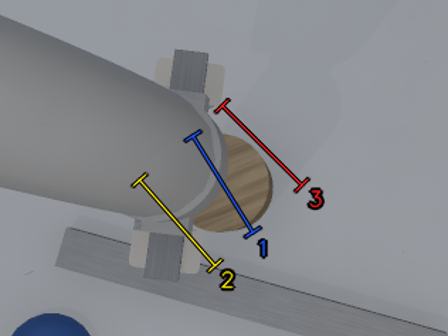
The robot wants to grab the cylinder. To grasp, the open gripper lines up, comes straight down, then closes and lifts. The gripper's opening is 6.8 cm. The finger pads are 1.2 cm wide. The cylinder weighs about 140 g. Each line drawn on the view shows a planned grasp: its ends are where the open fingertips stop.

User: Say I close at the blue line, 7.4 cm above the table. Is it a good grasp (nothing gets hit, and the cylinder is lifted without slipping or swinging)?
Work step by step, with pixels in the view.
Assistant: Open fingertips: (192, 136) and (252, 232)
Way in: clear.
The fingers overlap it by 1.4 cm from their tips.
Width at the pads: 5.7 cm
Once gripped, the pads press on it head-on.
Weight: about 140 g
Center of mass: (225, 185), 0.1 cm horizontally from the middle of where it's gripped
The pads can hold that.
Answer: Yes.
